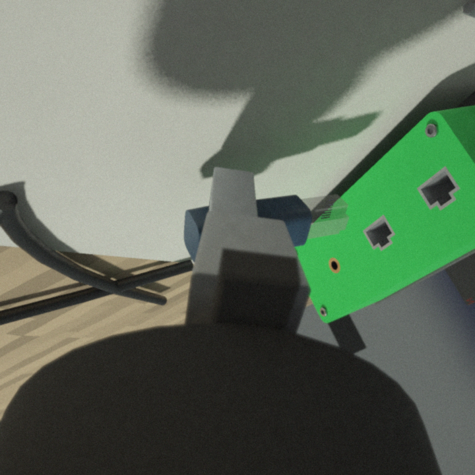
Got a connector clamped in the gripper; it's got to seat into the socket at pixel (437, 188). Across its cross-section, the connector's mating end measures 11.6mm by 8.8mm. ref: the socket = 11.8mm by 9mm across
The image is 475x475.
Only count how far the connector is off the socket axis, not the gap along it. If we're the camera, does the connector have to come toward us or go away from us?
toward us

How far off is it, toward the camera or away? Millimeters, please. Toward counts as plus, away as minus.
-14.3 mm

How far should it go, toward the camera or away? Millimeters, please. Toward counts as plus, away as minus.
+14.3 mm

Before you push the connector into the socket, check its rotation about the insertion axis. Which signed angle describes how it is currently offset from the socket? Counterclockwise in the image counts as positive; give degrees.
+27°

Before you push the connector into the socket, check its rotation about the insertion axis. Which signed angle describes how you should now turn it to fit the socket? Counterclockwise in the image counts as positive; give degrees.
-27°

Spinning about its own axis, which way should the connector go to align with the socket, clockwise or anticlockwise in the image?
It should go clockwise.

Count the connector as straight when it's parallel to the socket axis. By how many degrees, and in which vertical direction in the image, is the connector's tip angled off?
6° down

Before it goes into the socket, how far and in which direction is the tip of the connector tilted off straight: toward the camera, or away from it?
7° toward the camera

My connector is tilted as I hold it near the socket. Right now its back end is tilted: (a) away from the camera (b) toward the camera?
a
